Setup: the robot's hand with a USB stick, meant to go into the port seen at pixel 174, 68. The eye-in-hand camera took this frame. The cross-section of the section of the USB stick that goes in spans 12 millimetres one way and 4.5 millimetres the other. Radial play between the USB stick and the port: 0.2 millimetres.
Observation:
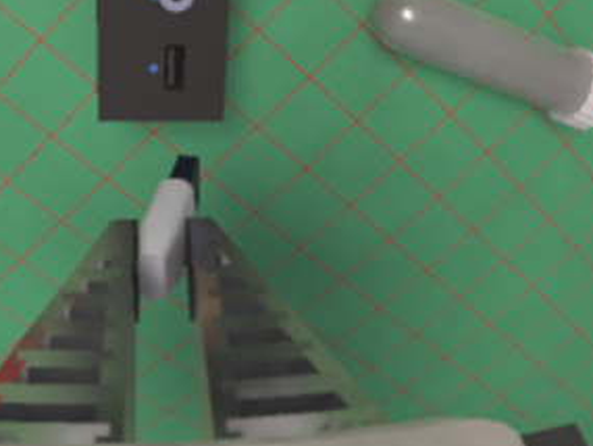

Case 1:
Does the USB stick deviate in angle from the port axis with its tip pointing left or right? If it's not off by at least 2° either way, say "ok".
Right

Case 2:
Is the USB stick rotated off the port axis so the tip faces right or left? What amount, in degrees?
Right, 15°

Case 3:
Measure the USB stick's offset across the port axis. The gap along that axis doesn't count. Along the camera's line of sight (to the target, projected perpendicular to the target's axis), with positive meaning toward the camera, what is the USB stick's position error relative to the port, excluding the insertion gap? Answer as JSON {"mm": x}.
{"mm": -8.3}
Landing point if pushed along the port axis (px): (181, 97)
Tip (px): (189, 179)
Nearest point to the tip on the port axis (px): (181, 144)
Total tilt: 15°
